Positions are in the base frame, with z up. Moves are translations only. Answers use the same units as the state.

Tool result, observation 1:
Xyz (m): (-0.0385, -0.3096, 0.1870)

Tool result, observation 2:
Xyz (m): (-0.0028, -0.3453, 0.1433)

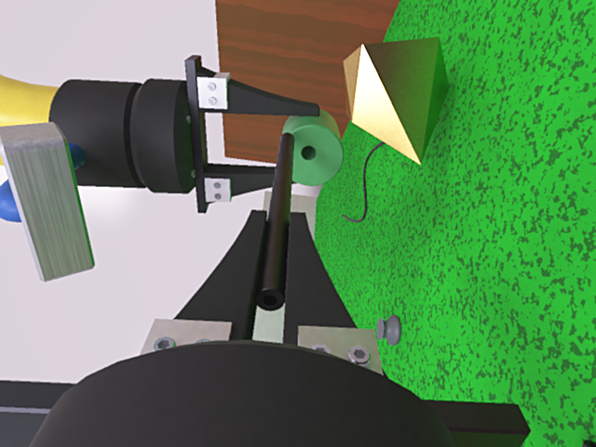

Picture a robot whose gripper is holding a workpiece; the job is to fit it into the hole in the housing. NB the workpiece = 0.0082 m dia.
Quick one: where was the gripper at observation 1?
(-0.0385, -0.3096, 0.1870)

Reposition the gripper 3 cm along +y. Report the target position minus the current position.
(0.0000, 0.0300, 0.0000)
